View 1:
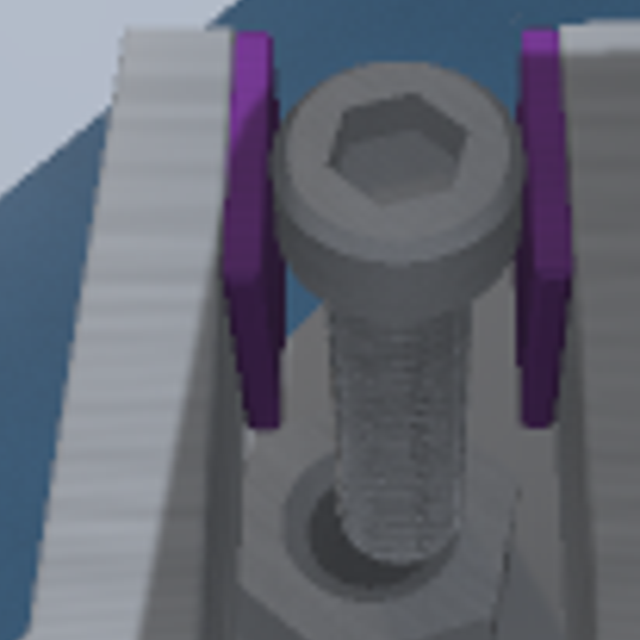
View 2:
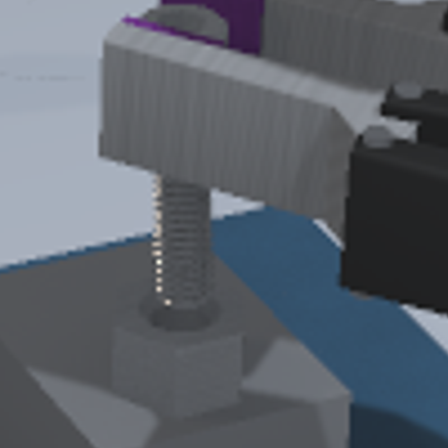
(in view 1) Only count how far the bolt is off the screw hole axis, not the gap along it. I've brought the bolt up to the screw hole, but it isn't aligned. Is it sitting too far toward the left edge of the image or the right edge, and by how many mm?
The right edge, 2.4 mm
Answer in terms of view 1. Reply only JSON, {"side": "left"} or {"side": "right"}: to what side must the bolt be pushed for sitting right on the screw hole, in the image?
{"side": "left"}
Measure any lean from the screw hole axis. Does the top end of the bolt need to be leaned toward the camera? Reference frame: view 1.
Yes
